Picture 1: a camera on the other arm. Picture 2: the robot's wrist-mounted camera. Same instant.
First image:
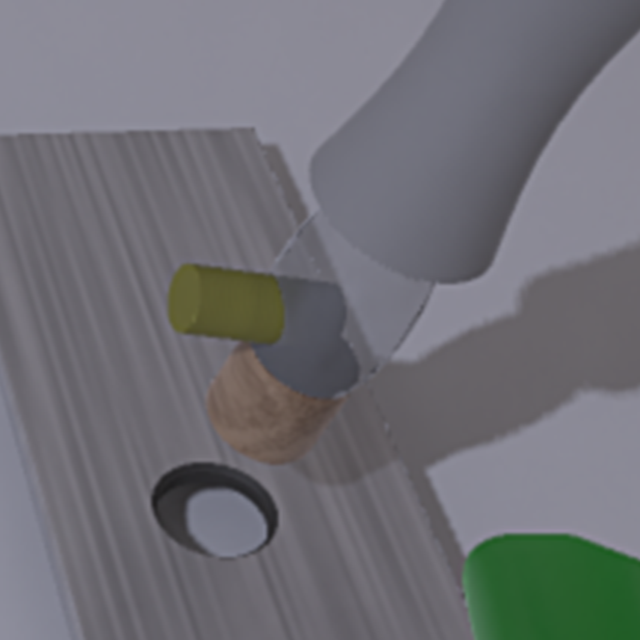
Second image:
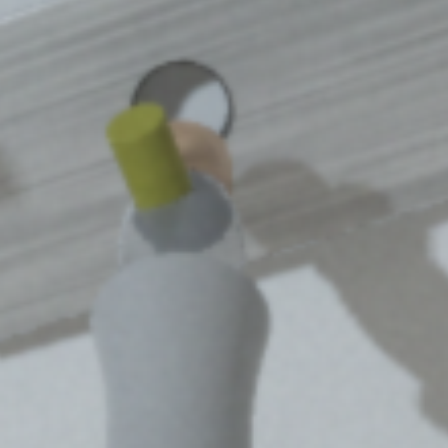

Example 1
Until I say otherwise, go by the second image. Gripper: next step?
Swing the gripped insert's back end 14 degrees toward the viewer, pivoting on its tip. Move the gripped insert 1 mm toward the viewer. Then guide it straight in.

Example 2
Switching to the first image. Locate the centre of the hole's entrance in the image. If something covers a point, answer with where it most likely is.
(215, 509)

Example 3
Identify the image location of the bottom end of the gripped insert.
(257, 420)

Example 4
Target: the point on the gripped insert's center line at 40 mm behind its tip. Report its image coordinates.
(496, 71)

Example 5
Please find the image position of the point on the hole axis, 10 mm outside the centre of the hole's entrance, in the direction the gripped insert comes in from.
(237, 429)

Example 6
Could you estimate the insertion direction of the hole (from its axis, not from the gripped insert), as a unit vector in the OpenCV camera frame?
[-0.11, 0.73, 0.68]

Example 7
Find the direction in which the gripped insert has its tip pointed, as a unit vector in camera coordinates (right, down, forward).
[-0.34, 0.66, 0.67]

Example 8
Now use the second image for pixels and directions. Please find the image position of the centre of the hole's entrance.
(181, 113)

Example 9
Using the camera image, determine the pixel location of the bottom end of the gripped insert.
(182, 161)

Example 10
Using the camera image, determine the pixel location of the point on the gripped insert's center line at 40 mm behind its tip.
(179, 440)

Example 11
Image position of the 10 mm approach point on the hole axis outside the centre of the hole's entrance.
(182, 143)

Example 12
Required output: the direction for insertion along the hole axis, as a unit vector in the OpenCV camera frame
[0.00, -0.57, 0.82]

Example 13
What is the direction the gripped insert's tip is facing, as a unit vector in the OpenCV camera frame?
[0.01, -0.74, 0.67]

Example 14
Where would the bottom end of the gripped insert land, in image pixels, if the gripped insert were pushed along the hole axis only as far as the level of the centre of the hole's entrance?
(182, 126)

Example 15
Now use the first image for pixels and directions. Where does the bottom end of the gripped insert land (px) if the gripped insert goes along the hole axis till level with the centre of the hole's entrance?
(231, 511)

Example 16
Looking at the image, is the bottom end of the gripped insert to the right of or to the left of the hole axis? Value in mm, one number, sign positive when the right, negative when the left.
1
